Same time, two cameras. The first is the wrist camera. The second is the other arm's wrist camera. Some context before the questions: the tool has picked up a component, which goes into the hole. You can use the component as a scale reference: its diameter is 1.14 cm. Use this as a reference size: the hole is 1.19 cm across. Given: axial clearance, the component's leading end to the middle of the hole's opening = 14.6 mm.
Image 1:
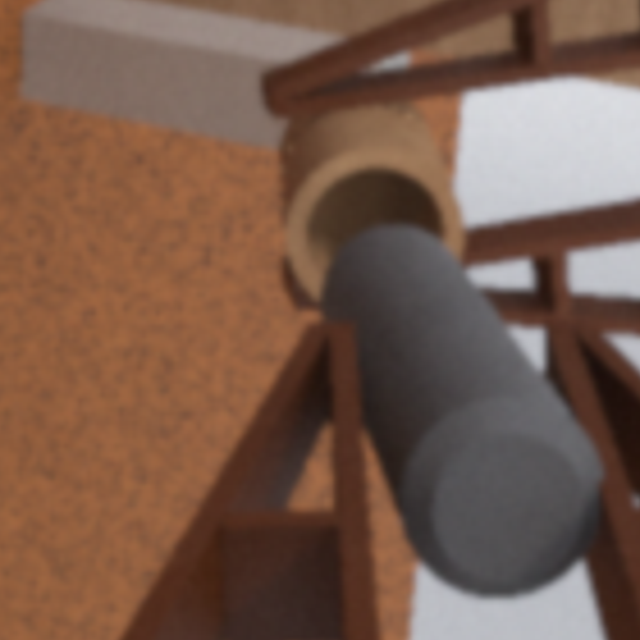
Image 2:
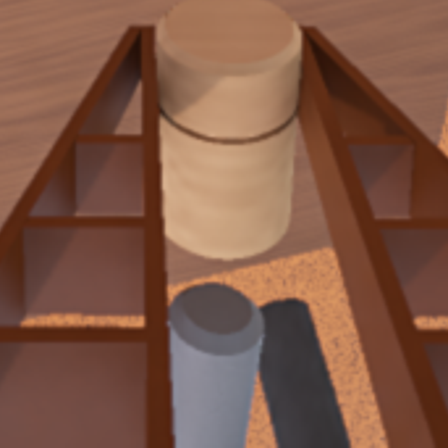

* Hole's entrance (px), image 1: (375, 234)
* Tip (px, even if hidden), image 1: (390, 293)
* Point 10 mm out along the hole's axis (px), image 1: (385, 273)
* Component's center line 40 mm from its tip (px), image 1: (488, 472)
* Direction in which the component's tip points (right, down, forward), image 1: [-0.10, -0.09, 0.99]
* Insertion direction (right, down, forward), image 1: [-0.05, -0.19, 0.98]
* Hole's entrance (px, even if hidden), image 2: (222, 208)
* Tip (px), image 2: (217, 307)
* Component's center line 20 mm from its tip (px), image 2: (199, 438)
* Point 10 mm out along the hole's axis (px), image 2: (219, 277)
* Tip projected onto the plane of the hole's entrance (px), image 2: (221, 208)
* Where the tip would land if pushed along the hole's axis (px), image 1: (375, 233)
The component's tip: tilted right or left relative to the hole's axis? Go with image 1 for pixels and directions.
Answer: Left
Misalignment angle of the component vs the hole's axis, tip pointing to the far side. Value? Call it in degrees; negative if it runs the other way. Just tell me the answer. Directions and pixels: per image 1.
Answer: +4.5
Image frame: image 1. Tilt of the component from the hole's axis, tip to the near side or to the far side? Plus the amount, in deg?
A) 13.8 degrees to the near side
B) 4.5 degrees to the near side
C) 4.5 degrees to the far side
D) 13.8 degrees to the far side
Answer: C
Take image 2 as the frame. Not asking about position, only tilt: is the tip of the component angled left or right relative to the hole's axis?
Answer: Right
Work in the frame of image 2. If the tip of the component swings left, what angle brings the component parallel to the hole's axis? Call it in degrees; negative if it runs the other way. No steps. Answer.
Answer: +4.7
